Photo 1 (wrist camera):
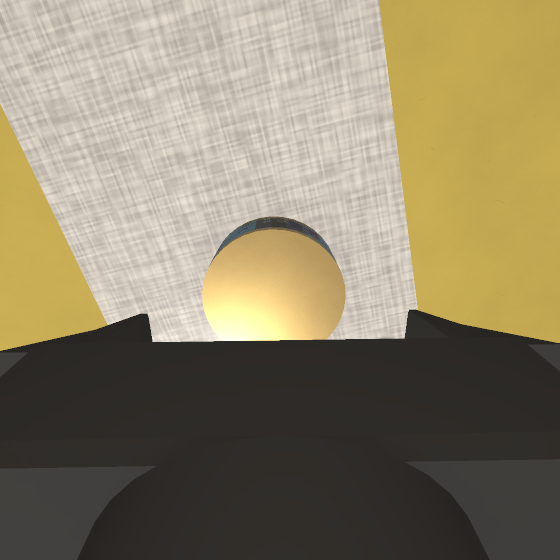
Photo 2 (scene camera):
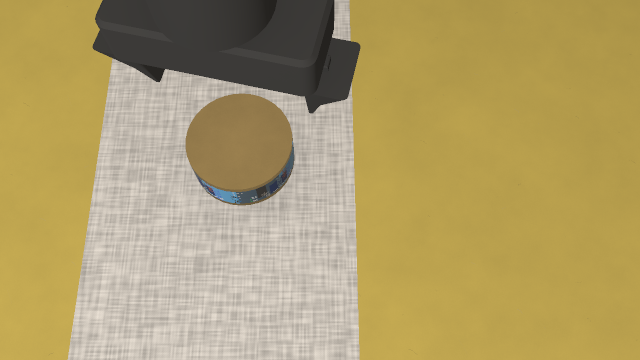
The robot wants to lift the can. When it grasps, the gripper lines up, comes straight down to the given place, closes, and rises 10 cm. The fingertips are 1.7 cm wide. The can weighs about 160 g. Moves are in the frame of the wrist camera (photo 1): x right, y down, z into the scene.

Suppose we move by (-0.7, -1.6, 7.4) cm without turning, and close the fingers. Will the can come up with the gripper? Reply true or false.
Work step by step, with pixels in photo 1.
Open fingertips: (180, 288) and (354, 286)
Their height above the table: 1.9 cm
Way in: clear.
The fingers overlap it by 1.6 cm from their tips.
Width at the pads: 8.4 cm
Once gripped, the pads press on it head-on.
Weight: about 160 g
Center of mass: (274, 288), 0.1 cm horizontally from the middle of where it's gripped
The pads can hold that.
Answer: true

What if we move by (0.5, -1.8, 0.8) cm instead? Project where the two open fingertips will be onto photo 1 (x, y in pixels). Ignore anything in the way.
(167, 288) and (411, 285)

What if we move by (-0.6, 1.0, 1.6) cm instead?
(150, 346) and (382, 342)

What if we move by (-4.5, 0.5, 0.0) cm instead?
(45, 341) and (301, 337)
